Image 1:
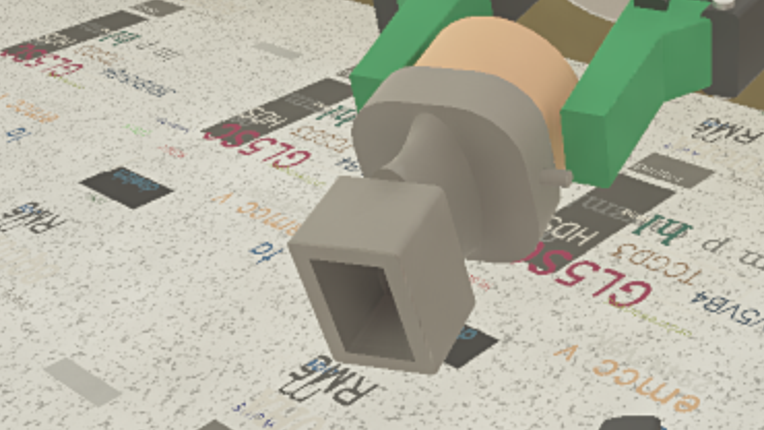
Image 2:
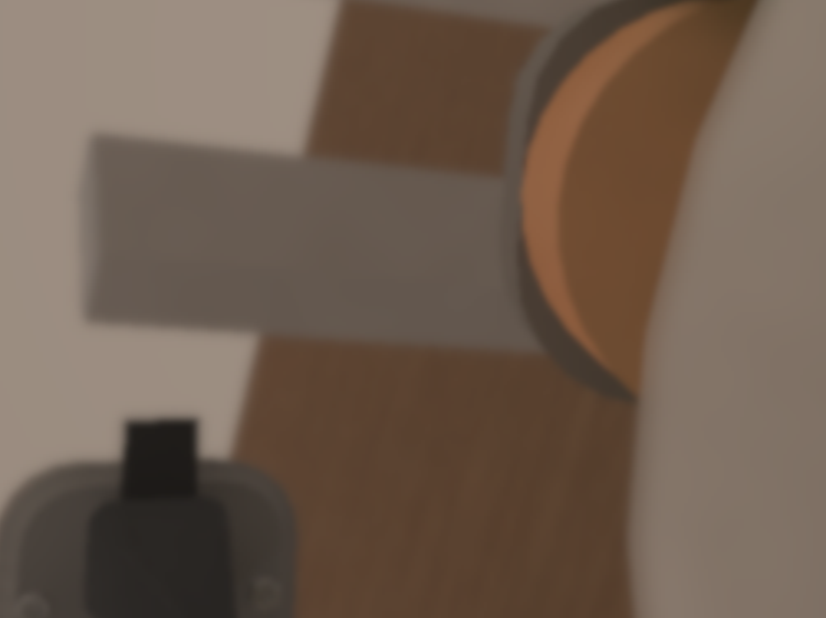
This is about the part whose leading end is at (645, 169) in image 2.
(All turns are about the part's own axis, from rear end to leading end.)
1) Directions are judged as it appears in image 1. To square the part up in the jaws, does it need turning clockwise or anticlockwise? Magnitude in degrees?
clockwise, 4.5°
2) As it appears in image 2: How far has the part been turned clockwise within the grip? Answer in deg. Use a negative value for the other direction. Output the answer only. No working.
4.5
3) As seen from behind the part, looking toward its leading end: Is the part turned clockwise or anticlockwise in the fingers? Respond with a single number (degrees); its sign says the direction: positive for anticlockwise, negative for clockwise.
-4.5
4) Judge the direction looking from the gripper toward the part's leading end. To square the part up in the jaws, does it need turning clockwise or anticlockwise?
anticlockwise
